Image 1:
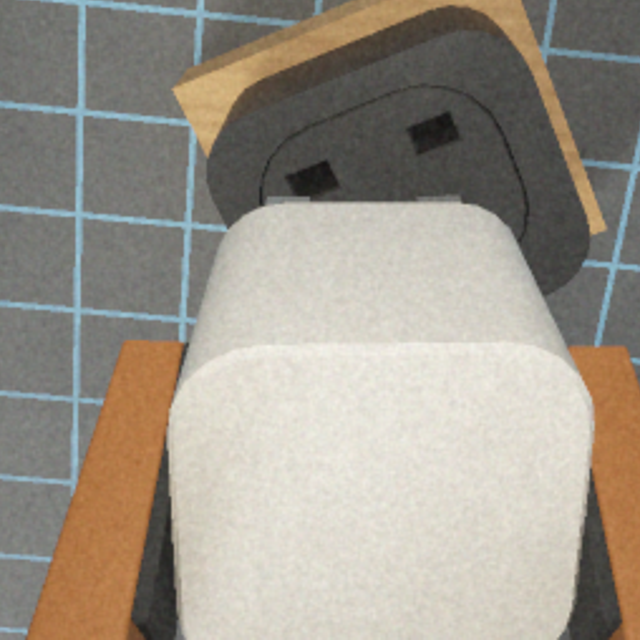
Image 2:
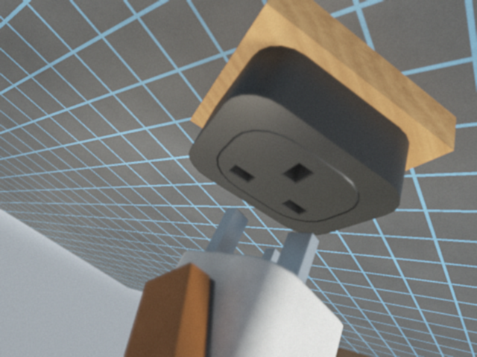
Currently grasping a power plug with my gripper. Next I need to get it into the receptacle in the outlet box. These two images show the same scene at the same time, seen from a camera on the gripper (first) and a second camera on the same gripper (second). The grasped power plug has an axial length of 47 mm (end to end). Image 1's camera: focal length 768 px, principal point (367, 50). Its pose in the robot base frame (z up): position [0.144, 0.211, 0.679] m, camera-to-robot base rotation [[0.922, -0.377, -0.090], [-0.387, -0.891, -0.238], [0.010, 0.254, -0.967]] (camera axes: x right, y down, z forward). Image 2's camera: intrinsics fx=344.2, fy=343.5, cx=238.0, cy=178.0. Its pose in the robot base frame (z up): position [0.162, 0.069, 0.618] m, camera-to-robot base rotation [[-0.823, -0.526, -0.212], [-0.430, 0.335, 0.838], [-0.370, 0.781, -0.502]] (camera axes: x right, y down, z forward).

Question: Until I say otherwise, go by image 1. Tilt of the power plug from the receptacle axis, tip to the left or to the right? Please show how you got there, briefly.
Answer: Tip at (362, 265)
30 mm back along its center line: (372, 400)
If it were straight, that would be at (363, 403)
The difference has a component of 9.3 px to the right
At about 8.82 px/mm, that's 9.3 / 8.82 = 1.1 mm
Its rear end leans asin(1.1 / 30) = 2° that way, so its tip points to the left
Answer: Left
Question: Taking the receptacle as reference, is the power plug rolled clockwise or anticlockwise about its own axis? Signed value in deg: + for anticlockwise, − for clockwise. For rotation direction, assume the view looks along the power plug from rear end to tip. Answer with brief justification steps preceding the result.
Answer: Across its tip, its midline runs from (268, 265) to (455, 264)
Matched to the receptacle, that would run from (277, 299) to (449, 230)
So it's rolled about 24° clockwise
Answer: -24
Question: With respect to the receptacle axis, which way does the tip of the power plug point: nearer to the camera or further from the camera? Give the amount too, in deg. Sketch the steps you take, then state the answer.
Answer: If it were straight, the power plug would be seen about 30° from end-on
It's seen about 30° from end-on
Its rear end leans 30 - 30 = 0°
Answer: 0°
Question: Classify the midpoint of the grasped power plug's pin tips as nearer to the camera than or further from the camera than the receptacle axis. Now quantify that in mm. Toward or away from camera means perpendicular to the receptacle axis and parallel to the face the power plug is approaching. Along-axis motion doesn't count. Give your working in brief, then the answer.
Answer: Image 1: tip at (362, 265), receptacle at (394, 205)
Image 2: tip at (282, 234), receptacle at (283, 182)
Let g be the gap along the axis, d the offset away from image 1's camera, and s the offset to the right in image 1
s ≈ -5.6 mm
In image 1 it looks 8.3 mm out along the axis: 0.44 g + 0.9 d + 0.04 s = 8.3
In image 2 it looks 14.7 mm out along the axis: 0.84 g - 0.4 d - 0.36 s = 14.7
Solving: g = 15.9 mm, d = 1.7 mm
Answer: 1.7 mm further
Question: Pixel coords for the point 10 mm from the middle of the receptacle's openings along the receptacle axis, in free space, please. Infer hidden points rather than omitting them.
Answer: (397, 234)
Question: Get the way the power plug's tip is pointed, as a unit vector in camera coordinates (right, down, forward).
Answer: [-0.04, -0.24, 0.97]
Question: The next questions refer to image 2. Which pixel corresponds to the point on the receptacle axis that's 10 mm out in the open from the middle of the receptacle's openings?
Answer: (273, 208)
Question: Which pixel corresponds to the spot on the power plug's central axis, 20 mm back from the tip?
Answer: (257, 297)
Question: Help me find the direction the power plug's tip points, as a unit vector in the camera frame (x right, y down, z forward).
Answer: [0.40, -0.76, 0.51]
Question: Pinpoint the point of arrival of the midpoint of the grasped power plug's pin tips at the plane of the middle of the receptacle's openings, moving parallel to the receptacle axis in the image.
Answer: (297, 192)
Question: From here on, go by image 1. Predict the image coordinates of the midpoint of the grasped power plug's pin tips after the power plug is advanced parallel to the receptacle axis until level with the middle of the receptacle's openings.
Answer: (362, 216)
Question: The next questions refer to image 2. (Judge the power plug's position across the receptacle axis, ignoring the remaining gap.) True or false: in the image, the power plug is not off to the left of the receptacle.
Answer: True
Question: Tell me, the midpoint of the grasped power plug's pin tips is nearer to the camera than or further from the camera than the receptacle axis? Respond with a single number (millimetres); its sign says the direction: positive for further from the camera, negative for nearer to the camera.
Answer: 2.7
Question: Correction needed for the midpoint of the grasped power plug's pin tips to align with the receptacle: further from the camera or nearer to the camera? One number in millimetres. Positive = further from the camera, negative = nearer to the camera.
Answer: -2.7
